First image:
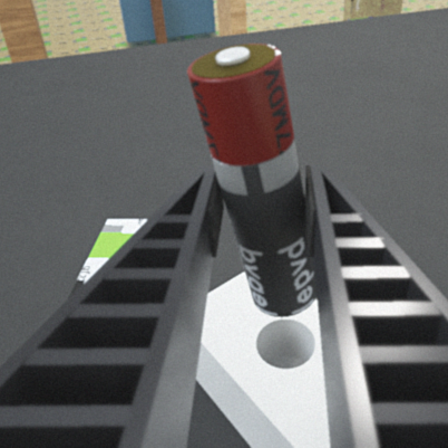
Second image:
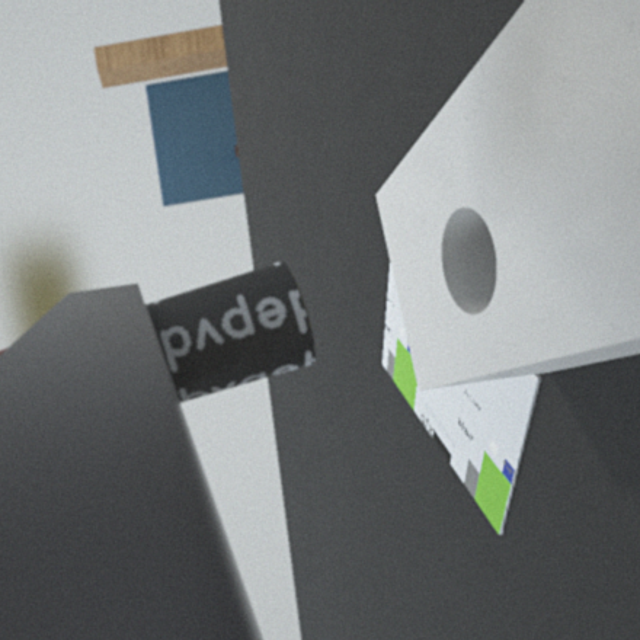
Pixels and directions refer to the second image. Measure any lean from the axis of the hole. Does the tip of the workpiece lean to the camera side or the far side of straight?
It leans to the camera side, by 3.5°.
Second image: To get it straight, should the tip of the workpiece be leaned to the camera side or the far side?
Lean it 3.5° to the far side.
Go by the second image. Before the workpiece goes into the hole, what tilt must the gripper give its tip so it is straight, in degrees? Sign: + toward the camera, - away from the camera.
-3.5°
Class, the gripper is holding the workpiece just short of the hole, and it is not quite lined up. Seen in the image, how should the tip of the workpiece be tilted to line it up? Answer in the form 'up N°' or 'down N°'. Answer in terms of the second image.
down 8.6°
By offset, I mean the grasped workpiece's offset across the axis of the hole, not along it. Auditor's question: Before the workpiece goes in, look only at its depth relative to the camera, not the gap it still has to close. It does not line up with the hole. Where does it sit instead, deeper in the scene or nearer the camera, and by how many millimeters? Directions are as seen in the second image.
Nearer the camera, 7.0 mm
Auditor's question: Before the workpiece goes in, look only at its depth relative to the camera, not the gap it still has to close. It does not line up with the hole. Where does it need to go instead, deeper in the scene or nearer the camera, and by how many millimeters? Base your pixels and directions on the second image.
Deeper in the scene, 7.0 mm
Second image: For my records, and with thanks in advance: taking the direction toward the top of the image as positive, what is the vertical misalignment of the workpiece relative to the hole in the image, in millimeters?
-4.3 mm
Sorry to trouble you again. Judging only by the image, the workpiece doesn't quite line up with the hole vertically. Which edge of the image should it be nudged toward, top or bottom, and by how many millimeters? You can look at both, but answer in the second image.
Top, 4.3 mm
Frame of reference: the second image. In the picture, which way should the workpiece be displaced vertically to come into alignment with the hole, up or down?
Up
